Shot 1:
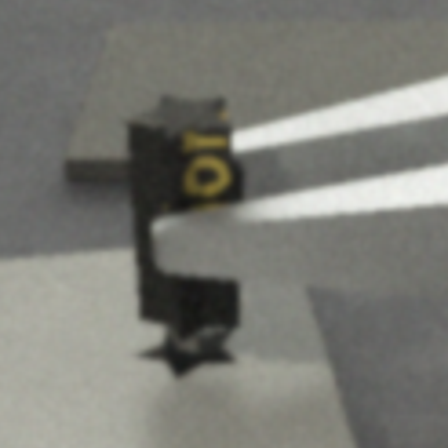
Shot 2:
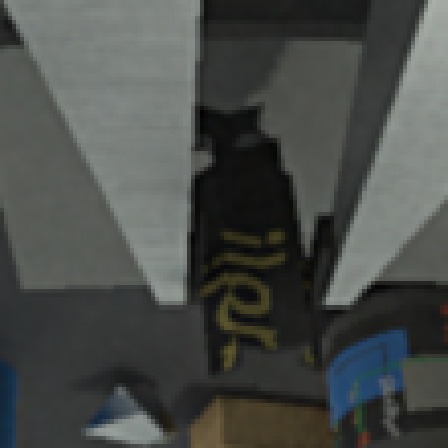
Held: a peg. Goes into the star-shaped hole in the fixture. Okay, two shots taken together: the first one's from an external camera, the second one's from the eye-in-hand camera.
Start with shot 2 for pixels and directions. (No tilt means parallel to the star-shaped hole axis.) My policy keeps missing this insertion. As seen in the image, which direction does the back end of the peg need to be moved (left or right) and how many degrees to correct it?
Left, 3 degrees

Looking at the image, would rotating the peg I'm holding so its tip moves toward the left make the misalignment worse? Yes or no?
Yes

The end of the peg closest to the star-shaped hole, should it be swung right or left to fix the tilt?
It should be swung right.

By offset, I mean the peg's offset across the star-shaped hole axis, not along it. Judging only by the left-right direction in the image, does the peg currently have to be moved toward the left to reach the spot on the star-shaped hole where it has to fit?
Yes
